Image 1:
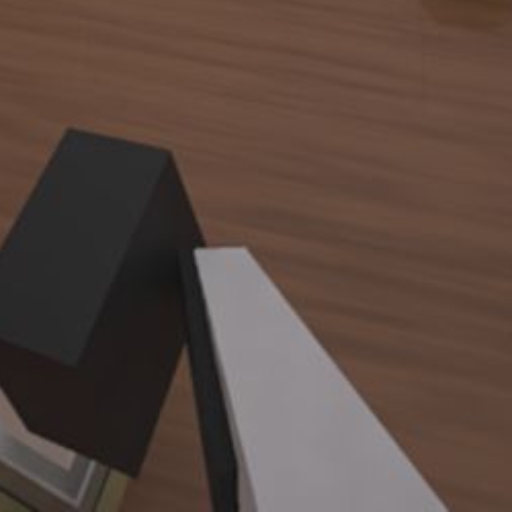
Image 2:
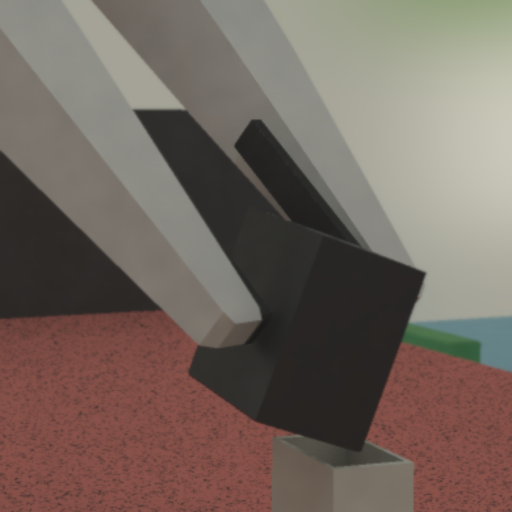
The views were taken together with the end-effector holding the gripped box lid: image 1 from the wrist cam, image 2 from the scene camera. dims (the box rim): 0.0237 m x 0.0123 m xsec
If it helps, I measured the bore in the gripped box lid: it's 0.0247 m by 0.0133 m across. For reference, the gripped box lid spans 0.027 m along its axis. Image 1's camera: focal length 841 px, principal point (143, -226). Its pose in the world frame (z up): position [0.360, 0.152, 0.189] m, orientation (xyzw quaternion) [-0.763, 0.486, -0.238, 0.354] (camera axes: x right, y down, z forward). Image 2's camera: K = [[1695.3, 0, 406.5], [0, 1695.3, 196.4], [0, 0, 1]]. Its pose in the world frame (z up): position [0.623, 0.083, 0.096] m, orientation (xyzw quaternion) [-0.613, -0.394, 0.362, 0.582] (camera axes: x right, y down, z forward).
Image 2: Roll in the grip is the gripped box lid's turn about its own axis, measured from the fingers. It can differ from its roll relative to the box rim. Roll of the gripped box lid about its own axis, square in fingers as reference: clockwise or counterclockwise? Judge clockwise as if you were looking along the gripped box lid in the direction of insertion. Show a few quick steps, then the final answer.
Across its leading end, its midline runs from (219, 397) to (320, 427)
Square in the fingers, that would run from (234, 405) to (304, 419)
So it's rolled about 28° clockwise
=> Clockwise
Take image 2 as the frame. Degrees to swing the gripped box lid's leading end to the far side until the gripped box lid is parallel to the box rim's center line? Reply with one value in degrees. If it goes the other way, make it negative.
+4
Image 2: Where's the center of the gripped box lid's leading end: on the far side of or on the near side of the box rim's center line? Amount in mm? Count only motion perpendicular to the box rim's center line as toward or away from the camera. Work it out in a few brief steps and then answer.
Image 2: leading end at (270, 412), box rim at (340, 449)
Image 1: leading end at (126, 344), box rim at (64, 319)
Let g be the gap along the axis, d the offset away from image 2's camera, and s the offset to the right in image 2
s ≈ -10.2 mm
In image 2 it looks 5.2 mm out along the axis: 0.98 g + 0.21 d = 5.2
In image 1 it looks 8.3 mm across the axis (right is positive): -0.85 d - 0.53 s = 8.3
Solving: g = 6.0 mm, d = -3.4 mm
=> Near side, 3.4 mm
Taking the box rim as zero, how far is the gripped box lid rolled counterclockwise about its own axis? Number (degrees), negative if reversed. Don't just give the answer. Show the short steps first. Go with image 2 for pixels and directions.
Across its leading end, its midline runs from (219, 397) to (320, 427)
Matched to the box rim, that would run from (218, 396) to (321, 427)
So it's rolled about 1° counterclockwise
=> +1
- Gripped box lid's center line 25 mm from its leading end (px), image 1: (74, 238)
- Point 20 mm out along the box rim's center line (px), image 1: (58, 266)
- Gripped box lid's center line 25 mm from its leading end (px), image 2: (330, 248)
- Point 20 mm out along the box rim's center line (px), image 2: (342, 313)
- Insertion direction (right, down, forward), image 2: [-0.02, 1.00, 0.06]
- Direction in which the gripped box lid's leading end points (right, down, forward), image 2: [-0.34, 0.94, -0.03]
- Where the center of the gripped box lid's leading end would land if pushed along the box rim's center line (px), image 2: (270, 454)
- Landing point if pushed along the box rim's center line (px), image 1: (126, 358)
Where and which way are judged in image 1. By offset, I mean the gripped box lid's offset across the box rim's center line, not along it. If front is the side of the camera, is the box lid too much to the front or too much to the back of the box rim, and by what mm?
Too much to the front, 6.0 mm.
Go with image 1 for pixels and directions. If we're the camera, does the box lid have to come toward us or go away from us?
away from us
